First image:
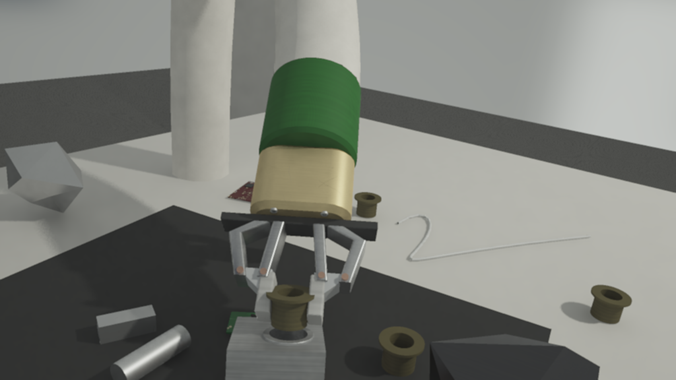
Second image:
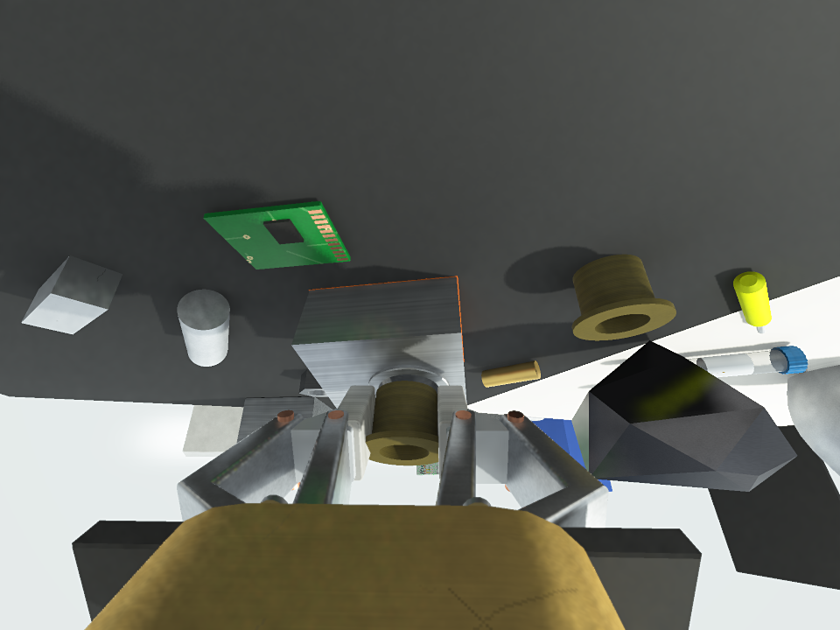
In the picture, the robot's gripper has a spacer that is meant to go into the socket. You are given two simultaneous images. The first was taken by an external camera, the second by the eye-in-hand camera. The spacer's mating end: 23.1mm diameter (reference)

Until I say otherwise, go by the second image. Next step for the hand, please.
Swing the spacer's back end 2.4° towards the camera, pivoting on its leading end. Move the spacer 1 mm right and 5 mm away from the camera. Then slide it straight in.
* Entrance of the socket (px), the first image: (288, 333)
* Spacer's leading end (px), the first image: (289, 323)
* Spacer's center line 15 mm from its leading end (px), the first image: (290, 301)
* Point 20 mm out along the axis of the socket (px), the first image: (290, 302)
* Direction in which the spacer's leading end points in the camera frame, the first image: [-0.06, 0.99, 0.14]
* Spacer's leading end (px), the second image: (406, 395)
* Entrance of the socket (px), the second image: (408, 390)
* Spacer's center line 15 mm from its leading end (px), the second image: (405, 435)
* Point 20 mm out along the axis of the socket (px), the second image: (406, 441)
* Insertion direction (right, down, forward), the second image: [0.02, -0.75, 0.66]
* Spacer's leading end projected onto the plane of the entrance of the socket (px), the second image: (407, 384)
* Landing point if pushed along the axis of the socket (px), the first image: (288, 330)

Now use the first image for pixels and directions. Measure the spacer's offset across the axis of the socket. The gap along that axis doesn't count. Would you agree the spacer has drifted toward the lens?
No
